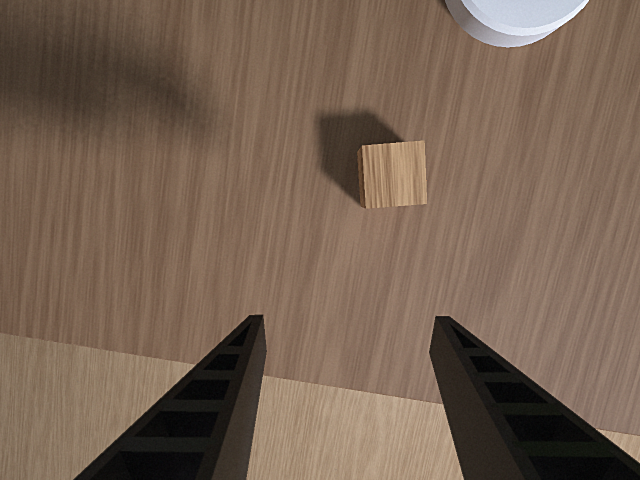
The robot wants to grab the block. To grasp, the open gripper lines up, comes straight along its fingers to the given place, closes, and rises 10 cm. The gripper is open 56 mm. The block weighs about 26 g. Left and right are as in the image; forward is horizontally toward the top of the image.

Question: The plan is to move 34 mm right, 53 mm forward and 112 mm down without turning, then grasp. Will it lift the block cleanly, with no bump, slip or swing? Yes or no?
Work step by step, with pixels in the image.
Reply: Open fingertips: (347, 182) and (437, 182)
Their height above the table: 17 mm
Way in: clear.
The fingers overlap it by 20 mm from their tips.
Width at the pads: 36 mm
Once gripped, the pads press on it head-on.
Weight: about 26 g
Center of mass: (389, 176)
The pads can hold that.
Answer: Yes

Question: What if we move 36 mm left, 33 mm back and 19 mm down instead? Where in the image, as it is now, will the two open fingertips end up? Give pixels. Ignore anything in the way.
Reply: (186, 394) and (325, 395)

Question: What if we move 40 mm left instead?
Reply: (148, 332) and (313, 333)

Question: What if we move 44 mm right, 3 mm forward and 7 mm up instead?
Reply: (399, 332) and (578, 333)

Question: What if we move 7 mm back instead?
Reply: (265, 352) and (431, 353)
